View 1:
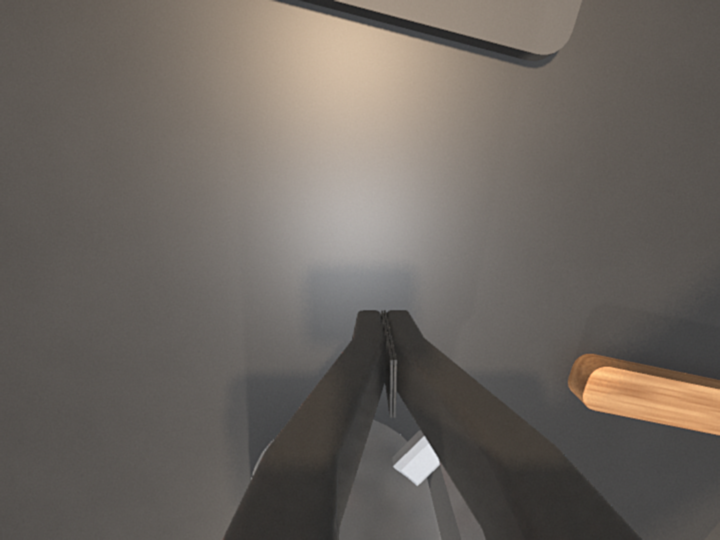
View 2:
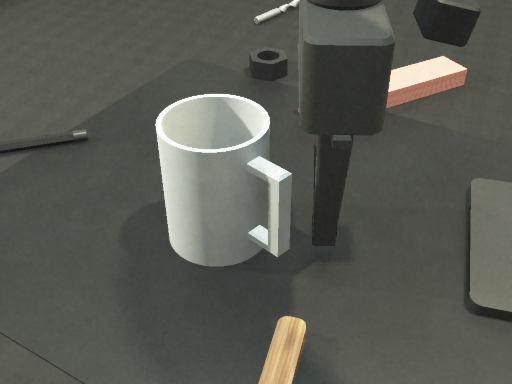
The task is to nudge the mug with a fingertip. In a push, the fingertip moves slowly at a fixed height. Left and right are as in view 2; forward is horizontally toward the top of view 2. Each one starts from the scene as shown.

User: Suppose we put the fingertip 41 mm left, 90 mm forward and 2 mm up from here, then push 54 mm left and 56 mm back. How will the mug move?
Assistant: It slides, and turns counterclockwise by about 50° (seen from above).

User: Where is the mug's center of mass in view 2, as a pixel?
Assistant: (222, 190)

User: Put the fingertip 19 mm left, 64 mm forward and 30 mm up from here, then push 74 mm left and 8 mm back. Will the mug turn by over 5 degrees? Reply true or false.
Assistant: true
